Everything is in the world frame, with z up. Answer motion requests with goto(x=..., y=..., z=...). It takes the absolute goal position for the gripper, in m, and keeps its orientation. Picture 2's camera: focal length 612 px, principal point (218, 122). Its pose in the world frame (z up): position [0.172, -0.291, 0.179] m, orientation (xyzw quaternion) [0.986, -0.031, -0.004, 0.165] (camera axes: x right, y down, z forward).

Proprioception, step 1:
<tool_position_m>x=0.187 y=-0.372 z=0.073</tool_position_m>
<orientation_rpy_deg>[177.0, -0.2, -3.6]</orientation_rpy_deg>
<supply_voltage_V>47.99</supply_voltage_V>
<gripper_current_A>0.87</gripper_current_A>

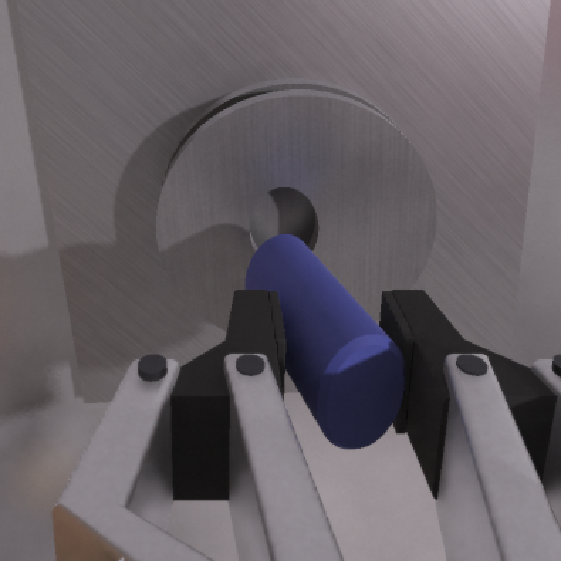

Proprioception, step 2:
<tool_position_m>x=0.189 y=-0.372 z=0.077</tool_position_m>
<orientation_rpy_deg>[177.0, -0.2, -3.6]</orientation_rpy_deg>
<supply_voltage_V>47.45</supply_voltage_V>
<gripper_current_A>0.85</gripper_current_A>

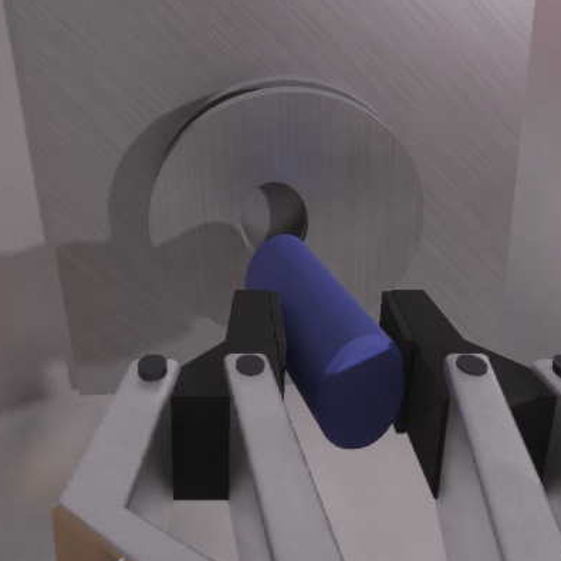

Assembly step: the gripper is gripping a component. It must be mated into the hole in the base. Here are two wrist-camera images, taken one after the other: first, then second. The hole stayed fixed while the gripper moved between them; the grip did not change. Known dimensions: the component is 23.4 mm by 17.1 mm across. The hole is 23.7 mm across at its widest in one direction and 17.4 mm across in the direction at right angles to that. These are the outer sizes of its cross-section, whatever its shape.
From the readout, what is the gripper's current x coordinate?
0.189 m
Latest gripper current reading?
0.85 A
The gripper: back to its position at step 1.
goto(x=0.187, y=-0.372, z=0.073)
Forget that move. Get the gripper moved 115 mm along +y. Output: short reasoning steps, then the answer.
Now at x=0.189 y=-0.372 z=0.077
Move by x=0.000 y=0.115 z=0.000
x: 0.189 + 0.000 = 0.189
y: -0.372 + 0.115 = -0.257
z: 0.077 + 0.000 = 0.077
=> goto(x=0.189, y=-0.257, z=0.077)
